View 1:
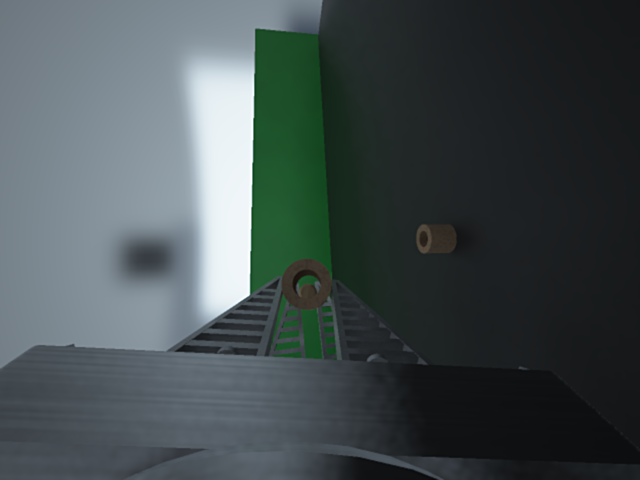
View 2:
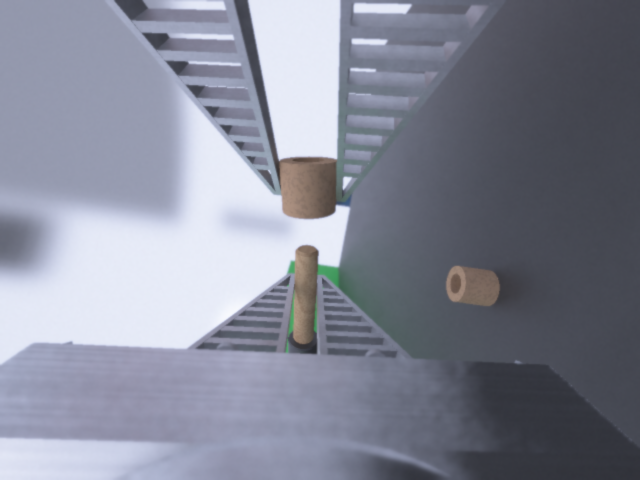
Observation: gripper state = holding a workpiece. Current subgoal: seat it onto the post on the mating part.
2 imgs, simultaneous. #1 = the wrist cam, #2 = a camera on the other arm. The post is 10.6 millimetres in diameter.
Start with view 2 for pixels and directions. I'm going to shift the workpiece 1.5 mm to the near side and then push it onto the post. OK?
Not yet. Swing the workpiece's rear end 3 degrees right, pivoting on its leading end. Then make that move, and guide it straight on.
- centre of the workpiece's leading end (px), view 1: (308, 287)
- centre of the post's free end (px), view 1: (308, 292)
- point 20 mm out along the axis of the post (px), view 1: (308, 290)
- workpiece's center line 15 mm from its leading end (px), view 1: (307, 284)
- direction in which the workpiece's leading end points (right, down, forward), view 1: [0.00, 0.26, 0.96]
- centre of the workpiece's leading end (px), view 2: (309, 210)
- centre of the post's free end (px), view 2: (307, 248)
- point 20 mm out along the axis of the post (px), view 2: (309, 205)
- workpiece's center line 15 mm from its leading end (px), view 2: (308, 174)
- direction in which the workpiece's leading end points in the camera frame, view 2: [0.00, 0.91, 0.41]
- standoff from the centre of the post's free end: 17.5 mm
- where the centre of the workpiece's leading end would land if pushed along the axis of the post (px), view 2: (307, 247)
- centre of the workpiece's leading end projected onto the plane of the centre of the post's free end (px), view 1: (308, 290)
